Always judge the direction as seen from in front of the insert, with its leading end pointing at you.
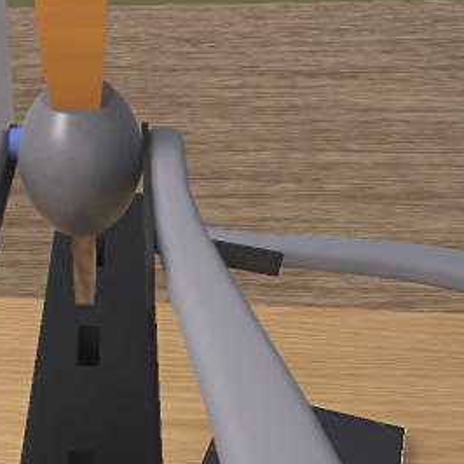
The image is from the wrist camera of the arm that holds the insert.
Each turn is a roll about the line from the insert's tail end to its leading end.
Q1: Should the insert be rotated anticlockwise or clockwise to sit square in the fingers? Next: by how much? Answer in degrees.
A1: 0°
